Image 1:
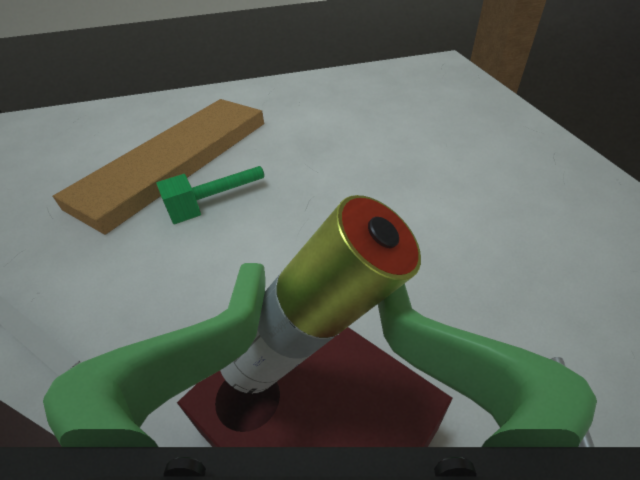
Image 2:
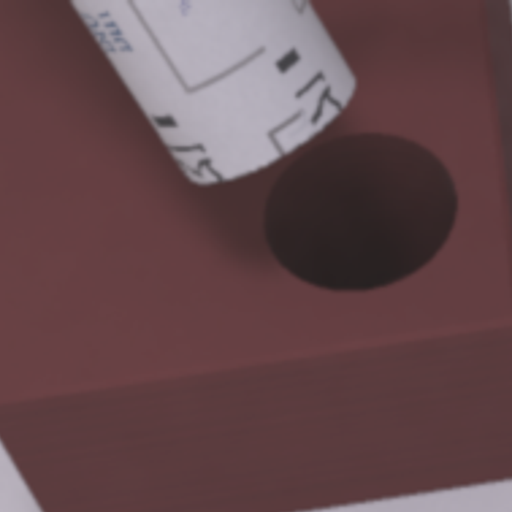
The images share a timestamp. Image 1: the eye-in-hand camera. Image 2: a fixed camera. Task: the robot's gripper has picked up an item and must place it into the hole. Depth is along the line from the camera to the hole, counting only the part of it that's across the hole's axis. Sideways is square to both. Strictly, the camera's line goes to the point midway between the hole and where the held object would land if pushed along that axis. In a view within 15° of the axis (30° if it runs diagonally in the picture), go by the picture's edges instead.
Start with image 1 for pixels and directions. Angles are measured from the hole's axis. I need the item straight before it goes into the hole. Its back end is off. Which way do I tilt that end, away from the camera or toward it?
Away from the camera.
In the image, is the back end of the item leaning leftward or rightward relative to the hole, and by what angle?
Rightward, 27.0°
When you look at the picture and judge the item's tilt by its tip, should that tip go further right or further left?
The tip should go further right.
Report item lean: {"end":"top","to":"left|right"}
{"end":"top","to":"right"}
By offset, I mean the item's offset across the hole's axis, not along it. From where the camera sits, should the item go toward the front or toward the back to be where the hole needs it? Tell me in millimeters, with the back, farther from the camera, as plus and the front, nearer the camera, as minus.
-3 mm
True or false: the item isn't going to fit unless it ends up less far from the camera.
True
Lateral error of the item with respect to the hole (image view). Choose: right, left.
Right
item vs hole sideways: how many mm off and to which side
5 mm, right
